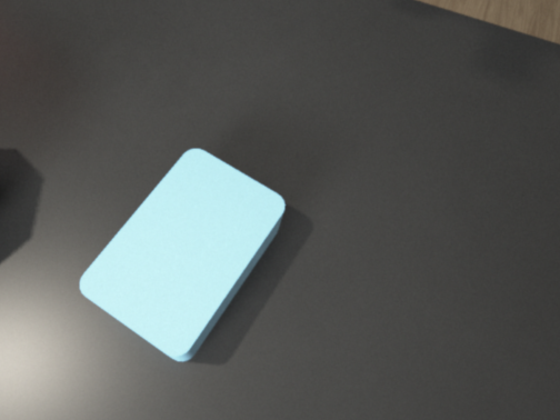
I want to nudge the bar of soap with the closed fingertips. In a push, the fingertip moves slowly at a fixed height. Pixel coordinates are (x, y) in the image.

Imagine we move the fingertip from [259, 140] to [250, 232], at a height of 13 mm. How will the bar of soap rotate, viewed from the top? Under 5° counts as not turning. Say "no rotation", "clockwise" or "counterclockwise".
clockwise
